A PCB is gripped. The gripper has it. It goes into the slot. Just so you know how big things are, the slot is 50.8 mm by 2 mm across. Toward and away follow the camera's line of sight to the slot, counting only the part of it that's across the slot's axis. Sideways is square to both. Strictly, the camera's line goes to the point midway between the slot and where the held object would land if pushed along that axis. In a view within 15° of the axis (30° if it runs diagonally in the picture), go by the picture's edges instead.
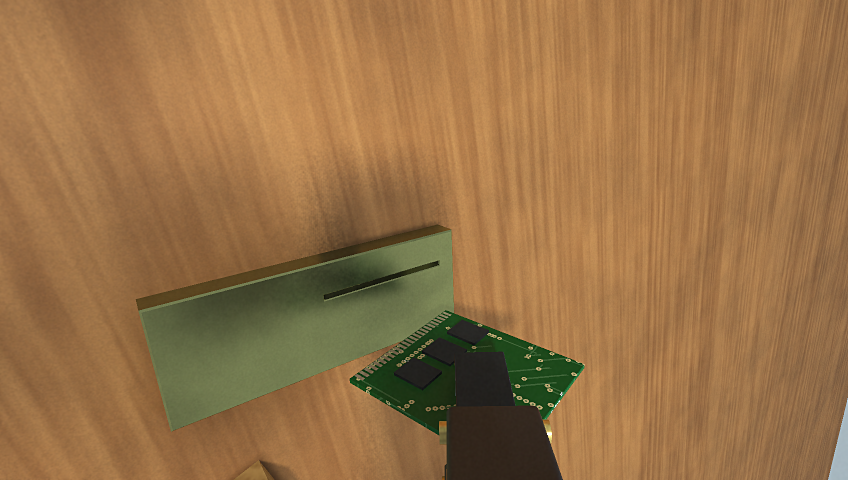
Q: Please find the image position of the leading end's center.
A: (402, 342)
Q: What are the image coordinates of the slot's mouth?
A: (386, 279)
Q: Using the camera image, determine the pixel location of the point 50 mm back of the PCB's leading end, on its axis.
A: (534, 404)
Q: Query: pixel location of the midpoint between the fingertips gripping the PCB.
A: (479, 376)
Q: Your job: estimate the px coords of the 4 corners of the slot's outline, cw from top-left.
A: (324, 295), (438, 261), (438, 265), (325, 300)
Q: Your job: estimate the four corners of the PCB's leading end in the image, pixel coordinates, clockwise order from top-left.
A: (350, 377), (444, 310), (444, 314), (350, 381)
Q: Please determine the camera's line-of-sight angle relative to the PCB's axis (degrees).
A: 56°
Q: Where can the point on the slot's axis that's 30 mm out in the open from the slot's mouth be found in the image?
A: (431, 306)
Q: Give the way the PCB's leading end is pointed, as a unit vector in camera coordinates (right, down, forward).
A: [-0.78, -0.23, 0.58]
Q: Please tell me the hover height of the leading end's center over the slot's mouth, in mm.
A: 22.1 mm
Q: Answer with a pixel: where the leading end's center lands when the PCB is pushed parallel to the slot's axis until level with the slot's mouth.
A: (372, 319)
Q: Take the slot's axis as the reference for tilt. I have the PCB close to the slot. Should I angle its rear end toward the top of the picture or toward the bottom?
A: Bottom
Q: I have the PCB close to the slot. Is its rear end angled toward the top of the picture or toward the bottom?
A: Top
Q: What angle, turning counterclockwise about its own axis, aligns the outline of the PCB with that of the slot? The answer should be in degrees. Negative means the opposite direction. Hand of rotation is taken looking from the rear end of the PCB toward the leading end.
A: -2
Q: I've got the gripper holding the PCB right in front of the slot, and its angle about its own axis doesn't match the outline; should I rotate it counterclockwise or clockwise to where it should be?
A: Rotate it 2° clockwise.
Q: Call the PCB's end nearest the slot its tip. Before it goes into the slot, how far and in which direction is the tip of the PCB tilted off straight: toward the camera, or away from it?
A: 15° toward the camera
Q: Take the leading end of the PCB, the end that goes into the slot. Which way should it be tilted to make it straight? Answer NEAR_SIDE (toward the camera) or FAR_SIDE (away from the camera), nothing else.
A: FAR_SIDE
